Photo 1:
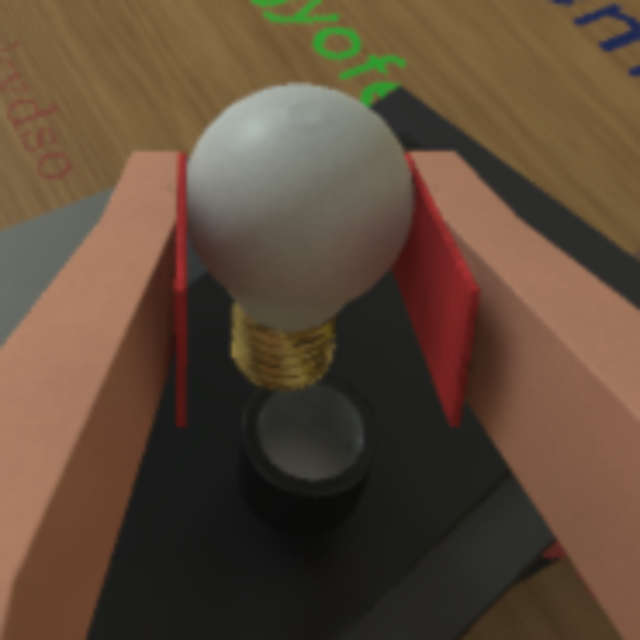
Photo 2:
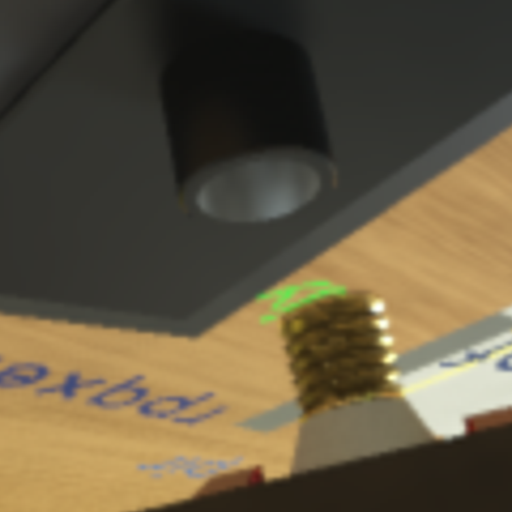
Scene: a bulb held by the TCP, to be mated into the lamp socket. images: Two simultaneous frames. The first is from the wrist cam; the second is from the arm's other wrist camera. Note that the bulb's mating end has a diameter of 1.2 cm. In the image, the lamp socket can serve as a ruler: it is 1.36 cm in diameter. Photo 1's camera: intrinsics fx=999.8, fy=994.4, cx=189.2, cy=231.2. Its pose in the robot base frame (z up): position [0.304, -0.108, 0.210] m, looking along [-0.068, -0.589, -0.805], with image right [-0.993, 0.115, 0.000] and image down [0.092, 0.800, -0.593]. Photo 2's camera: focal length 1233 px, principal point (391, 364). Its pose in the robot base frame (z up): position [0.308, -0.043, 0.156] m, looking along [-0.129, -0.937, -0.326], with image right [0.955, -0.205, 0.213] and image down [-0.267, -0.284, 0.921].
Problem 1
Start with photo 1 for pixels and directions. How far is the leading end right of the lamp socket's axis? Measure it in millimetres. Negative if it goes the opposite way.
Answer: -5

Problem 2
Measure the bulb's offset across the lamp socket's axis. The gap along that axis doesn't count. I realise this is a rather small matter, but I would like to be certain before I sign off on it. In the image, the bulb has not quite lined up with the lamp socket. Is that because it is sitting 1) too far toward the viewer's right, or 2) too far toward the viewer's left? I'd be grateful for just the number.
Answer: 2

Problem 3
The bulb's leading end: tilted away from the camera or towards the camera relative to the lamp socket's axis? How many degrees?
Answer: towards, 6 deg

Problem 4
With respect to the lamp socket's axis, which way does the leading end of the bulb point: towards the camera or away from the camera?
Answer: towards

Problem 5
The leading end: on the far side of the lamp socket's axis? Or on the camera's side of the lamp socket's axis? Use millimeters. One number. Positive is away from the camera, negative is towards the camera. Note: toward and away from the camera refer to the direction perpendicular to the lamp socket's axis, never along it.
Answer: 2
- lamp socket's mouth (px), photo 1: (310, 429)
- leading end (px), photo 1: (281, 352)
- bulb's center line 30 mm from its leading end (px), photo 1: (299, 169)
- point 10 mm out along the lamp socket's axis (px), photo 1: (318, 393)
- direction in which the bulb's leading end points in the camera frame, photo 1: [0.01, 0.68, 0.73]
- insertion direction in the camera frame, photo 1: [0.00, 0.59, 0.81]
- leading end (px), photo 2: (329, 309)
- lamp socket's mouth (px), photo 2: (259, 192)
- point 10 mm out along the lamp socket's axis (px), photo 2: (276, 273)
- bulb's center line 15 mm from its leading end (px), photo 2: (360, 441)
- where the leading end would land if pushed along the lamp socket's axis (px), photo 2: (304, 195)
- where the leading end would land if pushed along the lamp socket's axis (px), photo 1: (273, 406)
